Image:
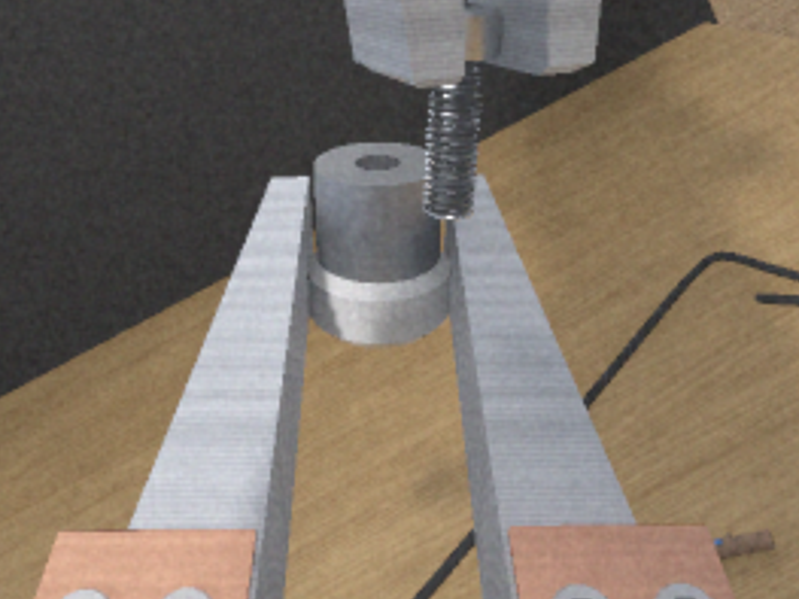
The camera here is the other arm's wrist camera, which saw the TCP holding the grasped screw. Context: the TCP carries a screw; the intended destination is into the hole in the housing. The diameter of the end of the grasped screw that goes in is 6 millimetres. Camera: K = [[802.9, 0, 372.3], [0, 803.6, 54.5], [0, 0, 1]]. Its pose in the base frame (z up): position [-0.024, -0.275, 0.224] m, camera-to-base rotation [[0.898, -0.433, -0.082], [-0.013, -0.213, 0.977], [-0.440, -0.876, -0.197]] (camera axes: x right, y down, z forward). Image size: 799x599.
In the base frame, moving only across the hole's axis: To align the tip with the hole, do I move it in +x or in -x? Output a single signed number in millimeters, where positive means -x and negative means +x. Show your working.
Move right ≈ -8.9 mm, along [0.90, -0.06, -0.43]
Move away from the camera ≈ 22.5 mm, along [0.05, 1.00, -0.02]
x: -8.9 × 0.9 + 22.5 × 0.05 = -6.9 mm
Answer: 6.9
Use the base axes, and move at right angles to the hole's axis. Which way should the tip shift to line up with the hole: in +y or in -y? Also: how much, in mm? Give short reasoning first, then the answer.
Move right ≈ -8.9 mm, along [0.90, -0.06, -0.43]
Move away from the camera ≈ 22.5 mm, along [0.05, 1.00, -0.02]
y: -8.9 × -0.06 + 22.5 × 1.0 = 23.0 mm
Answer: 23.0 mm +y
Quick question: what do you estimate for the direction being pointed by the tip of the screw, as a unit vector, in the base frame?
[-0.48, -0.03, -0.88]
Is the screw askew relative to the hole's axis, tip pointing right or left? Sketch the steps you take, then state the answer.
Tip at (448, 211)
10 mm back along its center line: (453, 127)
If it were straight, that would be at (448, 127)
The difference has a component of 4.9 px right
At about 8.96 px/mm, that's 4.9 / 8.96 = 0.5 mm
Its rear end leans asin(0.5 / 10) = 3° that way, so its tip points left
Answer: Left
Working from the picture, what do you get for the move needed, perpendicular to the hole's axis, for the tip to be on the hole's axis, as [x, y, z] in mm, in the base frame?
[-6.9, 23.0, 3.3]
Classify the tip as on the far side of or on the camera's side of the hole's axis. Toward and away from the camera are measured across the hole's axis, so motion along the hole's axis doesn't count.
Camera's side
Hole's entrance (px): (377, 162)
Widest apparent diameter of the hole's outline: 46 px
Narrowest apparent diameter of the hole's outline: 16 px
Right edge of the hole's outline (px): (400, 162)
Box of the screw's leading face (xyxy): [423, 202, 473, 221]
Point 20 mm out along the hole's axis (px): (375, 24)
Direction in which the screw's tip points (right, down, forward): [-0.04, 0.98, 0.19]
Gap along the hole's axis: 2.3 mm
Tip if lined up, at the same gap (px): (377, 147)
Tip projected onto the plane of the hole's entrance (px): (447, 230)
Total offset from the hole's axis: 24.2 mm
